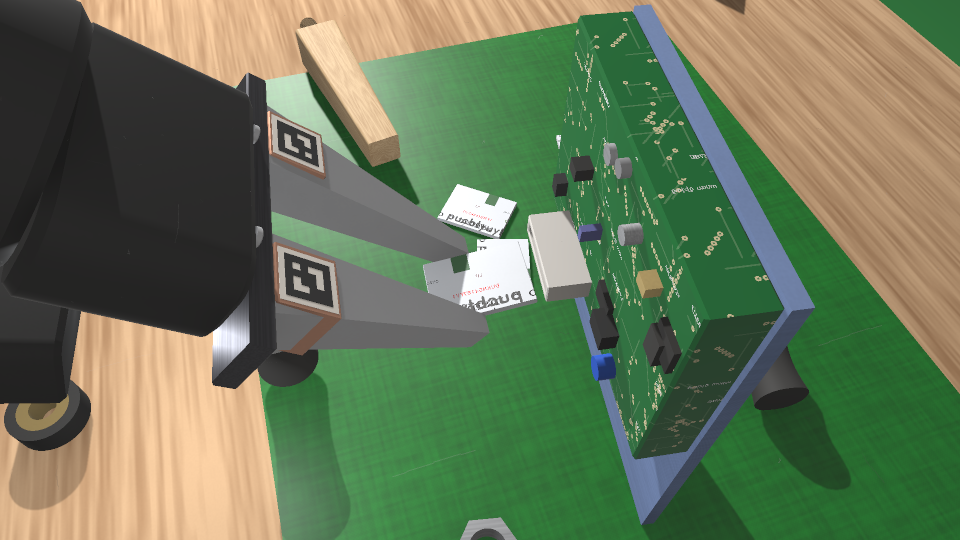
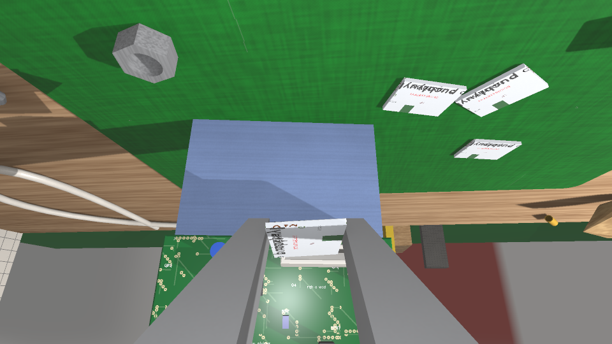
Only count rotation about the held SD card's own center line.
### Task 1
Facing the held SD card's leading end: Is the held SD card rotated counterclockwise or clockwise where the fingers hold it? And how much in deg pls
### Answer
3 degrees clockwise

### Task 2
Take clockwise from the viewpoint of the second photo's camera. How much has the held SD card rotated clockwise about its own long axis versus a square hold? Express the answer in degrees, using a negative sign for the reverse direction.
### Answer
-3

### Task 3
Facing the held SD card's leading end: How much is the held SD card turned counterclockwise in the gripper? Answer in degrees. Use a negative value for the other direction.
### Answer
-3

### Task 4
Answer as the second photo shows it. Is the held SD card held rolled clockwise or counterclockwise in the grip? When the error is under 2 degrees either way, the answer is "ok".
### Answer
Counterclockwise

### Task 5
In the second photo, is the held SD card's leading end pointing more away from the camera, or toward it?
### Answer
Away
